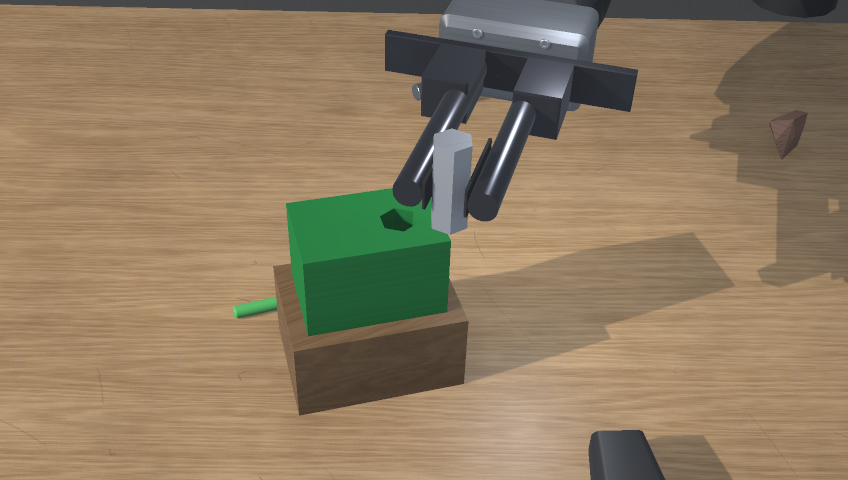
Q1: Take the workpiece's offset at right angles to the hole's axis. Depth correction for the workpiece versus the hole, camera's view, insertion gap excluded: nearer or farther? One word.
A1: farther
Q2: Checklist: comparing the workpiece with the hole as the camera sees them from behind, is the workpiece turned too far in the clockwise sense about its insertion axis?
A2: Yes
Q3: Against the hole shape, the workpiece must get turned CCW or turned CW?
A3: CCW
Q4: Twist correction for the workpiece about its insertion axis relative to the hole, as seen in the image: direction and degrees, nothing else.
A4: counterclockwise 13°
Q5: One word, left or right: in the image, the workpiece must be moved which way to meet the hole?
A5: left
